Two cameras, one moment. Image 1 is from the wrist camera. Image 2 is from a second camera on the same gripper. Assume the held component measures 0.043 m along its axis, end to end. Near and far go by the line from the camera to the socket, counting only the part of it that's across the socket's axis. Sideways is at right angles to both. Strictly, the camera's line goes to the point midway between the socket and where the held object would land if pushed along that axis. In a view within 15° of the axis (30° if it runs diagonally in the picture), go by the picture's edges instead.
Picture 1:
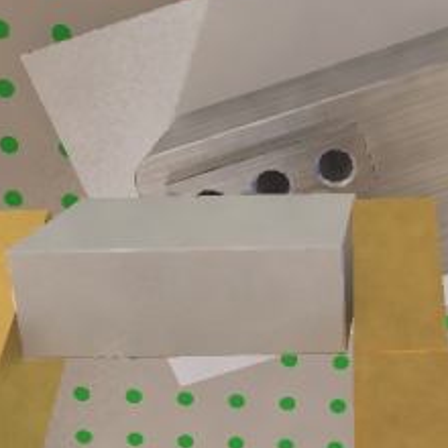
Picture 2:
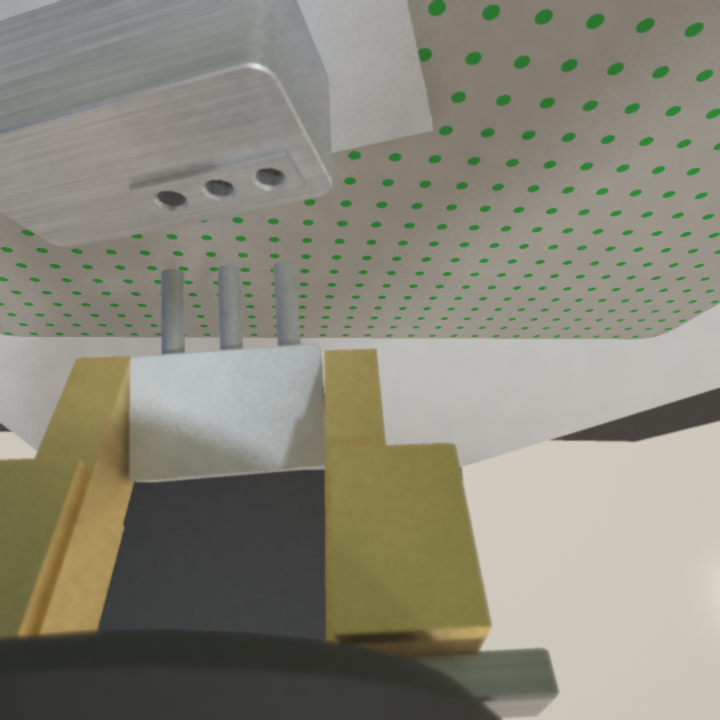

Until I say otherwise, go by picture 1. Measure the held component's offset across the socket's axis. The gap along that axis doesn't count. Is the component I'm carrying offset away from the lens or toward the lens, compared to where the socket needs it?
It's offset toward the lens.
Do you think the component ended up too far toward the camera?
Yes
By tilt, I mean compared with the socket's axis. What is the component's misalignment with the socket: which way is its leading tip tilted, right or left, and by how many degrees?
Right, 4.4 degrees
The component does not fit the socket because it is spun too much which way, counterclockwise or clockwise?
clockwise
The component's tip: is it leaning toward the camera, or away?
away
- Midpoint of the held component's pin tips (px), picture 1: (247, 204)
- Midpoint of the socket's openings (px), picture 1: (272, 187)
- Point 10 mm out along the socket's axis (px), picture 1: (266, 207)
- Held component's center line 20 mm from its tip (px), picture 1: (221, 242)
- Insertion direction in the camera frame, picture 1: [-0.04, -0.36, 0.93]
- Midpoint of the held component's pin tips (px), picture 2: (228, 269)
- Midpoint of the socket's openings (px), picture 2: (219, 190)
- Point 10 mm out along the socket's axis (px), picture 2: (217, 230)
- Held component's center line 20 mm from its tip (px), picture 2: (231, 359)
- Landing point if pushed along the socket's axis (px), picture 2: (231, 199)
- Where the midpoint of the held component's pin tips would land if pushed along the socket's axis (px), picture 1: (260, 170)
